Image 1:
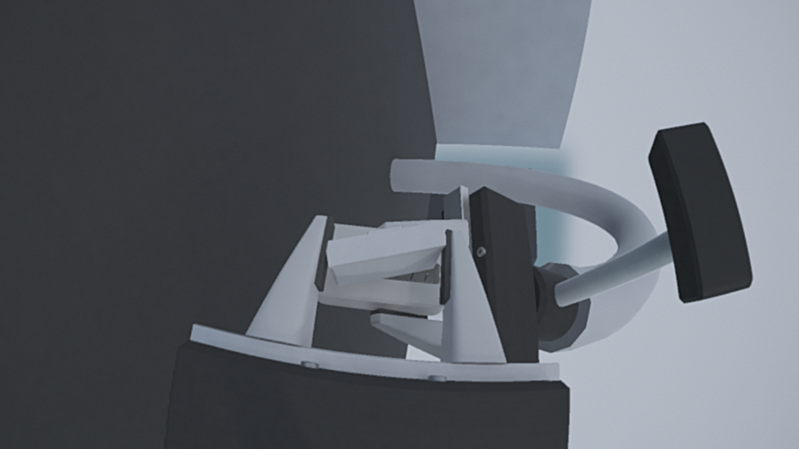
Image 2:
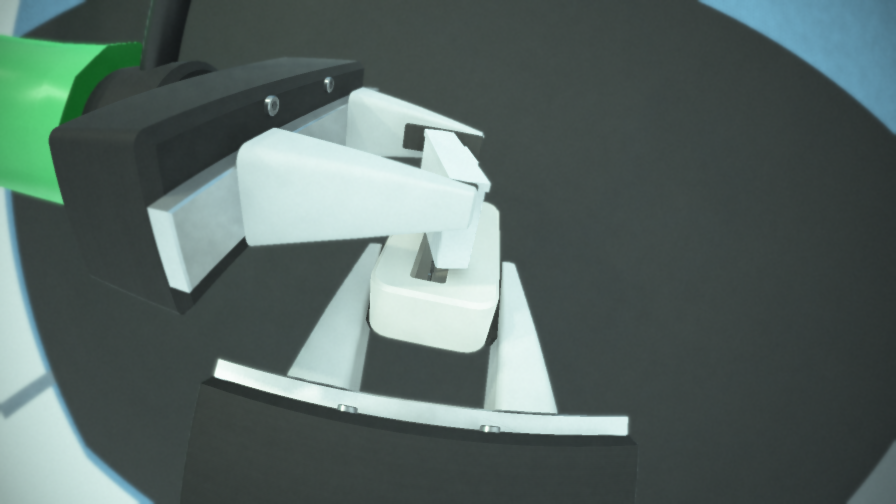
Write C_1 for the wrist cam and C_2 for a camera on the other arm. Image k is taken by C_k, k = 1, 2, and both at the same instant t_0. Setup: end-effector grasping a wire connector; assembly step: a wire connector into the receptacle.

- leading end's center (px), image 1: (384, 268)
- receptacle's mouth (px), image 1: (391, 269)
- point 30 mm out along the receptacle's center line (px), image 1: (396, 237)
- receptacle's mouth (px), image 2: (438, 239)
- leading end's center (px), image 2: (438, 228)
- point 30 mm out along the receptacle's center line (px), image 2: (455, 139)
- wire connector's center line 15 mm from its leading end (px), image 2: (446, 181)
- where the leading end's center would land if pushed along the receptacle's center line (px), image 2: (437, 234)
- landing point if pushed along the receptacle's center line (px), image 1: (384, 269)

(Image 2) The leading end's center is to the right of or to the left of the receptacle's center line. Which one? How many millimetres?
0.4 mm left

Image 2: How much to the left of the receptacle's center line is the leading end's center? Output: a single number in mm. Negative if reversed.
0.4

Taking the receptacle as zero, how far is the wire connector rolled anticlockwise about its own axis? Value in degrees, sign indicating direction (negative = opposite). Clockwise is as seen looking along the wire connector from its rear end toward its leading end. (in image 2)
18

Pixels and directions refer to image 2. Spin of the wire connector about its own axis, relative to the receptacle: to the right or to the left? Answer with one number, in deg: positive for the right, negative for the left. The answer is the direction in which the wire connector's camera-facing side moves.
18

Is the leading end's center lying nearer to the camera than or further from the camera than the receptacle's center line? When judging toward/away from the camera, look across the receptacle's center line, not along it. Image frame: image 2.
further

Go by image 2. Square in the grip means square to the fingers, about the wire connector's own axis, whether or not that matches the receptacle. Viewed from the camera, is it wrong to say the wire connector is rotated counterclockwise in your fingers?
No

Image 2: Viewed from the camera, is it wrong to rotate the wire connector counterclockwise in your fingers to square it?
Yes

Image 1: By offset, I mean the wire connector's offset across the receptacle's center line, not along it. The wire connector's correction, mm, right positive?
2.7 mm

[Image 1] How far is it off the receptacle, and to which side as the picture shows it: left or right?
2.7 mm to the left
